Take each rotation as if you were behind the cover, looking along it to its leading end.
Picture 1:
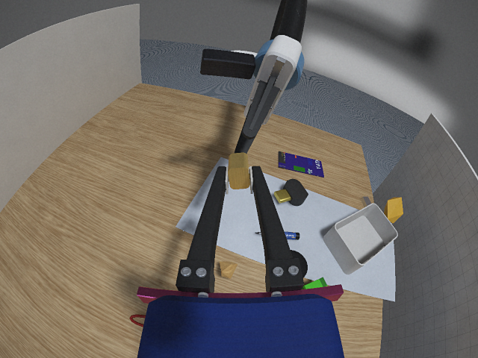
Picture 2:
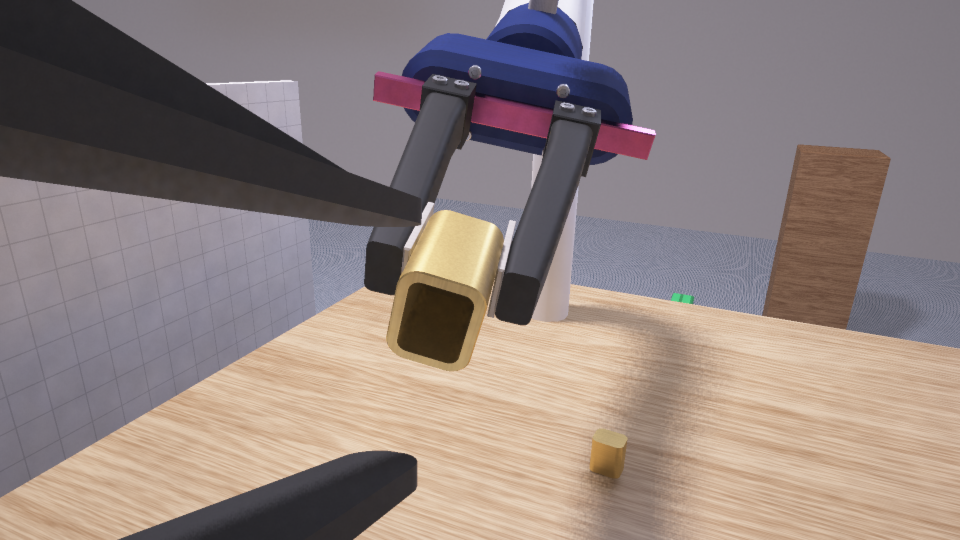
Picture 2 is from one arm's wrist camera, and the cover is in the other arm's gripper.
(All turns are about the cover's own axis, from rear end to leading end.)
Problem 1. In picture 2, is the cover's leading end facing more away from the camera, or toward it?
Toward
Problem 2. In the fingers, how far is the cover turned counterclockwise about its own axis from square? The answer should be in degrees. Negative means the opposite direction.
5
